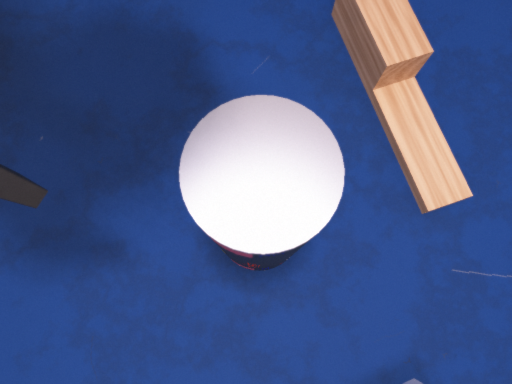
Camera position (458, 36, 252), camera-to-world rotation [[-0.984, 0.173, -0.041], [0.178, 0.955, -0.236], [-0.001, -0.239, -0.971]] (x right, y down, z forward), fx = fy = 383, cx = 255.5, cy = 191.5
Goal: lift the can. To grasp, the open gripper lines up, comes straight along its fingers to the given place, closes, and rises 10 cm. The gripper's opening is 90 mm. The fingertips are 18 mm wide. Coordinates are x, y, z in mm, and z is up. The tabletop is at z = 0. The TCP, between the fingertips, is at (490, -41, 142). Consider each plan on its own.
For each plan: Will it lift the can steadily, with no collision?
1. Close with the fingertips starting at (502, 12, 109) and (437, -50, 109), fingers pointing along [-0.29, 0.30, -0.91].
No
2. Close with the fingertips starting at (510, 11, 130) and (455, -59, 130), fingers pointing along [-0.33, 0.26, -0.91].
No
